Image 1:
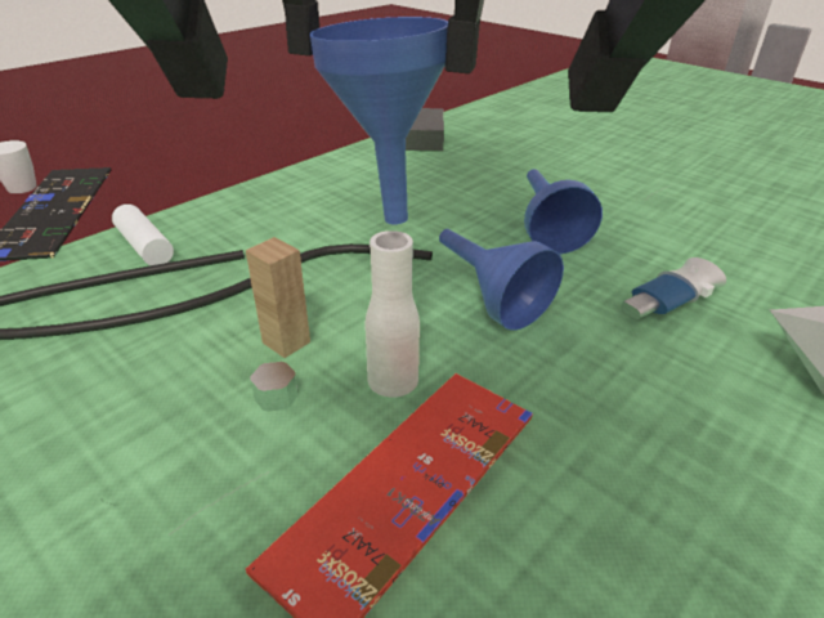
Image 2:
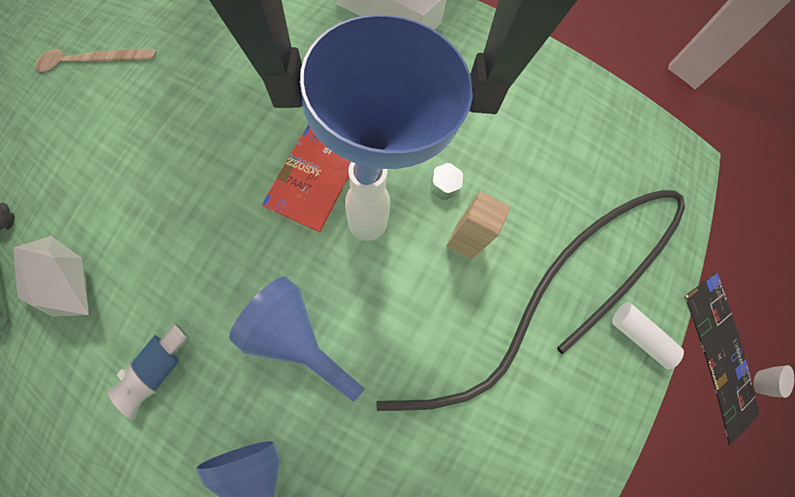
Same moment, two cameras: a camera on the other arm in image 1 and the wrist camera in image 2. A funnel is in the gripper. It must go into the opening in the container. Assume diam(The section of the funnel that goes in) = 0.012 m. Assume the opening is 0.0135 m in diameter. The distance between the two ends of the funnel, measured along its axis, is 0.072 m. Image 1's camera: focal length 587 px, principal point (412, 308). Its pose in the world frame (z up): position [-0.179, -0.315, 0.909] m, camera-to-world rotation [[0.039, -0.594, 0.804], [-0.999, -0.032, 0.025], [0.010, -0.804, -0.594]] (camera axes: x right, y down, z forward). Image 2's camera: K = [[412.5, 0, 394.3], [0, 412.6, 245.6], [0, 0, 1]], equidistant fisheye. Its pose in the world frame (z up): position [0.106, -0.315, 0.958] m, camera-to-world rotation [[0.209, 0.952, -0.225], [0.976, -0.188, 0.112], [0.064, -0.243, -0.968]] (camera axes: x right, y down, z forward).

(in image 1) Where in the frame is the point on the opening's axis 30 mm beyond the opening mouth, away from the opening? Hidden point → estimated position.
(390, 172)
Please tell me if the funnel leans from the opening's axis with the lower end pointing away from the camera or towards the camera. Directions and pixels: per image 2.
Away
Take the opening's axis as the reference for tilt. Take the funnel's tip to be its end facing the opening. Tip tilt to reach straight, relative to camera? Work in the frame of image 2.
1.5° toward the camera.
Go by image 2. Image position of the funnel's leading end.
(366, 174)
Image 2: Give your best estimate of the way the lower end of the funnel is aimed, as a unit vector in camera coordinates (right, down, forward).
[-0.15, 0.22, 0.97]
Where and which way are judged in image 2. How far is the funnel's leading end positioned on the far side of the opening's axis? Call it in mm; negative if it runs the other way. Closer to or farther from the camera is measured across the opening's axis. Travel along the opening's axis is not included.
-5
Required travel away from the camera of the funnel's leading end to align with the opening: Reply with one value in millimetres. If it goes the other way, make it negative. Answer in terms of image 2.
5
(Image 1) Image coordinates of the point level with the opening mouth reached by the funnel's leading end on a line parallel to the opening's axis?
(396, 235)
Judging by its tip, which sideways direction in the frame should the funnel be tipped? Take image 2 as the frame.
Right
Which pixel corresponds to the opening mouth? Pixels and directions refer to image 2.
(367, 170)
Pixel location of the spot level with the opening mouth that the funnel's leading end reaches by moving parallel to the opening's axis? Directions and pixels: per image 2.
(366, 181)
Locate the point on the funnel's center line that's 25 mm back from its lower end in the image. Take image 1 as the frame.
(391, 160)
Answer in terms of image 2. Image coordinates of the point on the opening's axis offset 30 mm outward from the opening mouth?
(368, 138)
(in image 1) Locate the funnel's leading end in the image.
(396, 219)
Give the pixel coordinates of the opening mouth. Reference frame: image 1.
(391, 241)
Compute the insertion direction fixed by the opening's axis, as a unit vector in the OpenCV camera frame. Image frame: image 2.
[-0.06, 0.24, 0.97]
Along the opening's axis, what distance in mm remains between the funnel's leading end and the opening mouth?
7 mm
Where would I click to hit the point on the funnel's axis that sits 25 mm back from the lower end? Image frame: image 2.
(371, 149)
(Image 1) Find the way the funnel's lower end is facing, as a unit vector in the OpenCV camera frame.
[0.06, 0.83, 0.56]
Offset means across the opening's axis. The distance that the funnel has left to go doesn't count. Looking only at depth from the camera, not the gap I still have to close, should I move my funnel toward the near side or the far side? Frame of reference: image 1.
Toward the near side.
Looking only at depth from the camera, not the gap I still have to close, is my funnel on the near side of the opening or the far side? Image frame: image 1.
It's on the far side.
